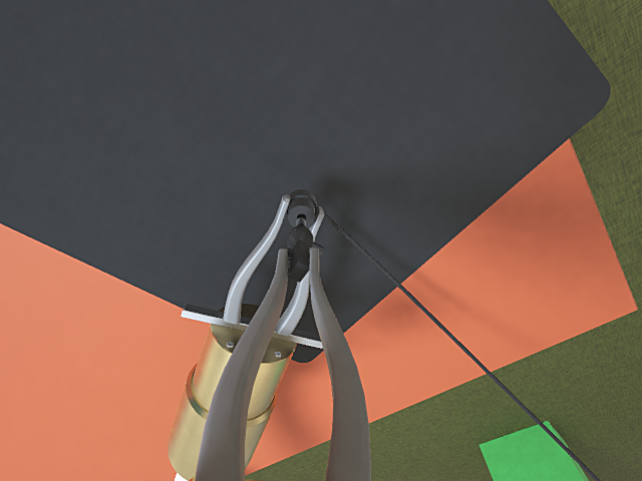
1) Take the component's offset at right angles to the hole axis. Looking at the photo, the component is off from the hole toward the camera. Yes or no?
Yes
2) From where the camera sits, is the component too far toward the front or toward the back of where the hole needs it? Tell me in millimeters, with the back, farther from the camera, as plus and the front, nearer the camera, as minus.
-2.5 mm
